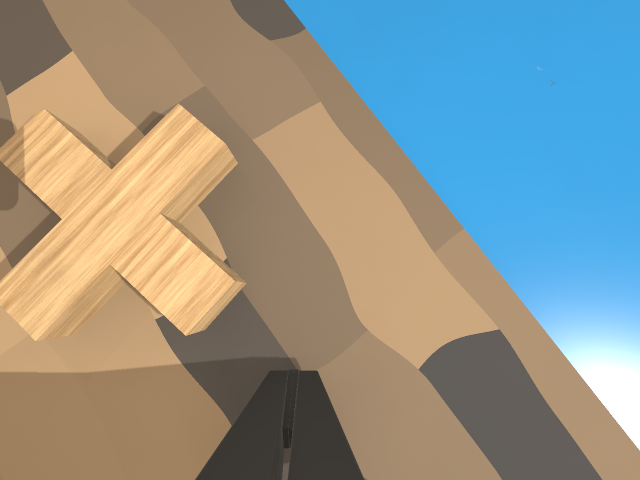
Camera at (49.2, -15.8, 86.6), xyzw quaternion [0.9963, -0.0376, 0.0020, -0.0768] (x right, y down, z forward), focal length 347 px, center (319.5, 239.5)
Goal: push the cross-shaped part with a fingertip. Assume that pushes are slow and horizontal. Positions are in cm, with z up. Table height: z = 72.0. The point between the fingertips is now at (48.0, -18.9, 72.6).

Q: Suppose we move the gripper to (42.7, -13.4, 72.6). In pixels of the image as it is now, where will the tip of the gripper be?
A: (157, 247)

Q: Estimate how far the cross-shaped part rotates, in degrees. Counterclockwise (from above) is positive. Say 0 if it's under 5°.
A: 0

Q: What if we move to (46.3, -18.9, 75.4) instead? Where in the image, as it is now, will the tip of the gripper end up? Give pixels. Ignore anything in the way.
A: (233, 405)

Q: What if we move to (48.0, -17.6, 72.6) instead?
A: (293, 342)

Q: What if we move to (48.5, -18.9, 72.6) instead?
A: (307, 377)
